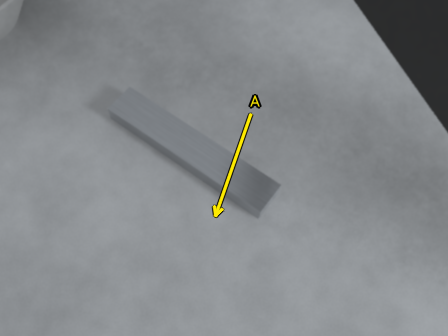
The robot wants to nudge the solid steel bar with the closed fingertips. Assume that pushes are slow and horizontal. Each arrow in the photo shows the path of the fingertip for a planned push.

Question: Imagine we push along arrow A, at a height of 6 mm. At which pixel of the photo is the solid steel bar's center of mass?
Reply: (190, 149)

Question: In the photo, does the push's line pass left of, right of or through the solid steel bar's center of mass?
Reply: Right of it

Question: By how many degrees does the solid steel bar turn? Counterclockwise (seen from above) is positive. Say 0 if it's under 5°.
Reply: -38
